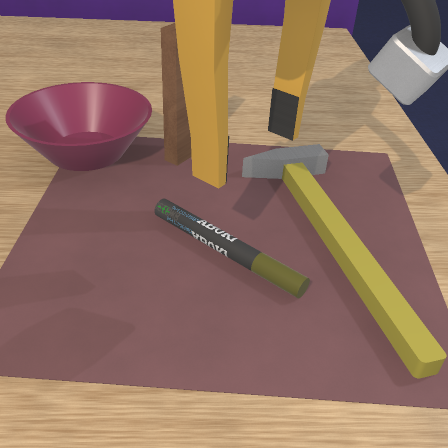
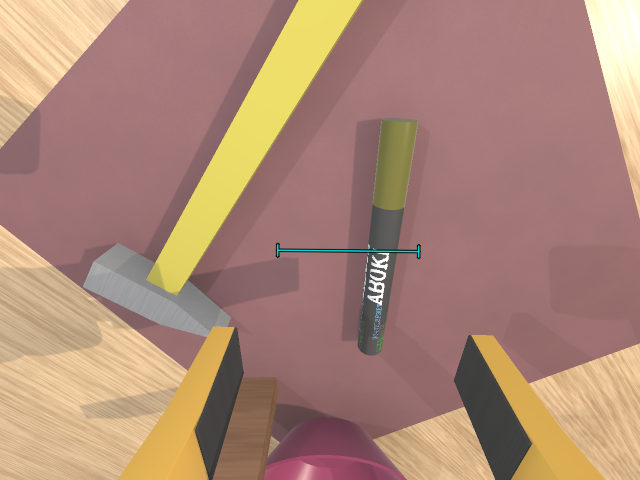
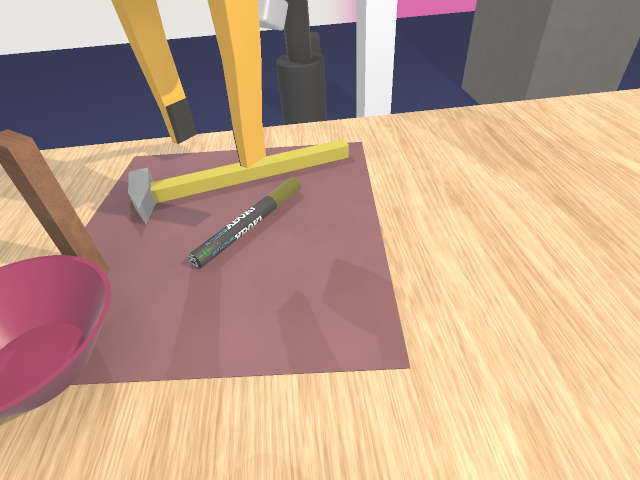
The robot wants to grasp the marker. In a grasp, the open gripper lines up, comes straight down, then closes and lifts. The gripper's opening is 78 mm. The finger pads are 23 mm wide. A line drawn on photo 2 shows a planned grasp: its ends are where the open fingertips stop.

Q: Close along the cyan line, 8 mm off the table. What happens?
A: It's held firmly, and lifts cleanly.

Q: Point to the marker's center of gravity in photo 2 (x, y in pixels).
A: (381, 254)
